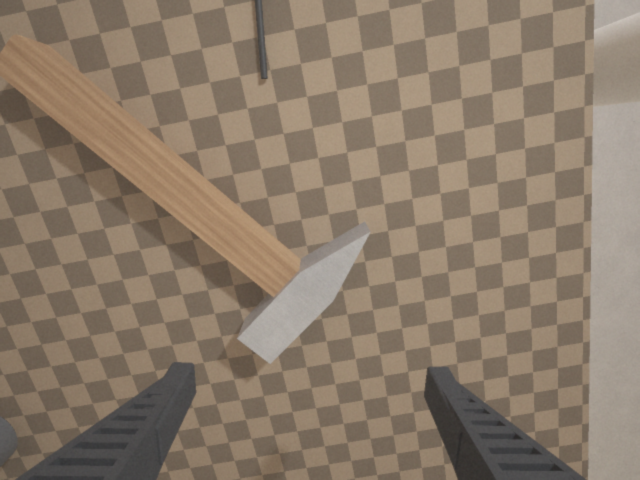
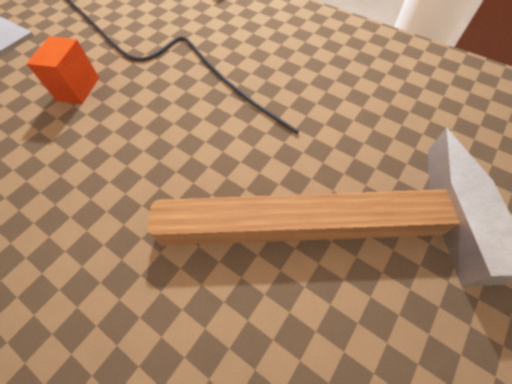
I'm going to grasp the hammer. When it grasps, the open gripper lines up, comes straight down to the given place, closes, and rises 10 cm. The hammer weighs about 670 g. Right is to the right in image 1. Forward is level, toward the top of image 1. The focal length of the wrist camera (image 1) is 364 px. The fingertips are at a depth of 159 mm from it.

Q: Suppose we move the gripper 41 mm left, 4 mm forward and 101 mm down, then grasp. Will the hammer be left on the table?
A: Yes.

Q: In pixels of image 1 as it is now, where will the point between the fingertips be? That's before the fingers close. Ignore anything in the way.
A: (254, 283)
